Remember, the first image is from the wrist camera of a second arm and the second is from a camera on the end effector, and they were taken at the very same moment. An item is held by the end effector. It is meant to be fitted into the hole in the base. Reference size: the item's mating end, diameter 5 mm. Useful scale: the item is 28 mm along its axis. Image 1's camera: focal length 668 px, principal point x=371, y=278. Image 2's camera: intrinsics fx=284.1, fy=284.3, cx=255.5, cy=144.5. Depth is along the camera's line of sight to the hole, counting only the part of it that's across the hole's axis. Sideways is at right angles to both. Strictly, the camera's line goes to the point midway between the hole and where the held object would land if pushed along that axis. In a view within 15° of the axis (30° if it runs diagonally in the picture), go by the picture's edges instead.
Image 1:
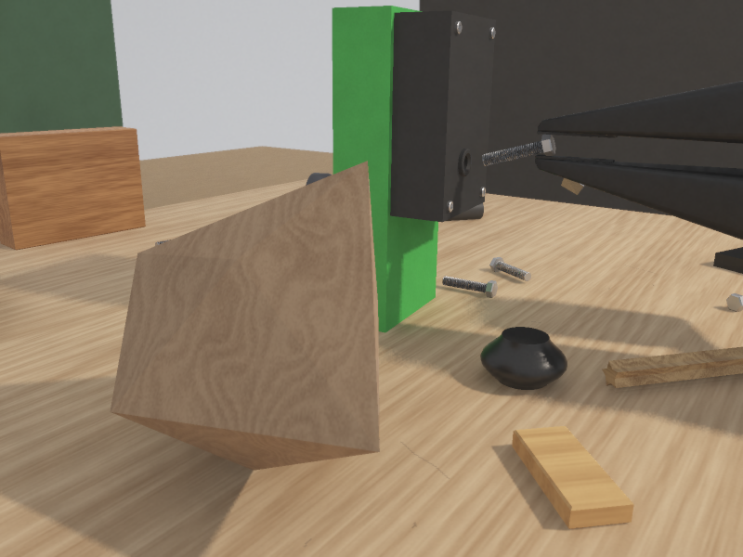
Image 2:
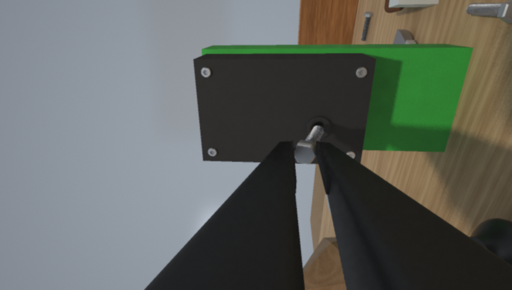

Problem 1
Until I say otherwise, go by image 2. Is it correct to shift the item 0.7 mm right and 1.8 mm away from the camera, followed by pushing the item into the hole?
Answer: No. Tilt the item's back end 15° right and 9° away from the camera, pivoting on its tip. Then make that move, and guide it straight in.
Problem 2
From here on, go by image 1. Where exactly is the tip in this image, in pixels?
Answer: x=484, y=160
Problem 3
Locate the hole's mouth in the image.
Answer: x=467, y=162
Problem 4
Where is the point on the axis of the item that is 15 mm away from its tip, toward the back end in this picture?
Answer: x=520, y=151
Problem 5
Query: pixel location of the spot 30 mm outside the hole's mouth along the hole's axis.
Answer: x=539, y=168
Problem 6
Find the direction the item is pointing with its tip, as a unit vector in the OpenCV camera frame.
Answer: [-0.87, 0.14, 0.48]
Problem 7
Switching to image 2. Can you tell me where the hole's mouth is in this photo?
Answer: x=319, y=128
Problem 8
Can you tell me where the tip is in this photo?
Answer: x=318, y=130
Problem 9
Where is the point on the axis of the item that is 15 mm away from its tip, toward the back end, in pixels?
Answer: x=311, y=141
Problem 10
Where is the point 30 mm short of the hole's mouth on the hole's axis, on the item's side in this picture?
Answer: x=328, y=156
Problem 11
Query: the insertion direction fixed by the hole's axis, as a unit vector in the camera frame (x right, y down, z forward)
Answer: [0.09, -0.40, 0.91]
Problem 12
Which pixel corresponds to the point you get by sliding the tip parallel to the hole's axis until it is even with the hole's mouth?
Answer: x=316, y=125
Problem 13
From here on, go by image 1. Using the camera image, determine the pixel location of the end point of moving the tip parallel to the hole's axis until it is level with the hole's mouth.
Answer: x=468, y=159
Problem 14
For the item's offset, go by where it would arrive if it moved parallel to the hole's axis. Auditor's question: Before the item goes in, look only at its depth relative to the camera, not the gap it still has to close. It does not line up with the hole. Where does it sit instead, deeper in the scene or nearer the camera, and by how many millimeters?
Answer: Deeper in the scene, 1.2 mm
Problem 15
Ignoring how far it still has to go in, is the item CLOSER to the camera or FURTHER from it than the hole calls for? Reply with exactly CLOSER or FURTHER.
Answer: FURTHER
